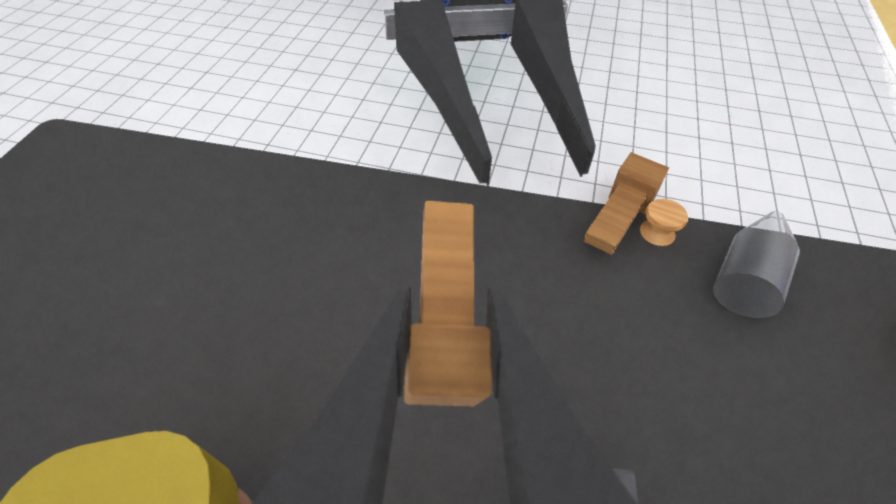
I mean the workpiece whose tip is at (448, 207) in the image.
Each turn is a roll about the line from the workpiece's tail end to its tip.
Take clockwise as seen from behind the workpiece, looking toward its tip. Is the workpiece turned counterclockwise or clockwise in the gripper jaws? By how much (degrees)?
7° clockwise
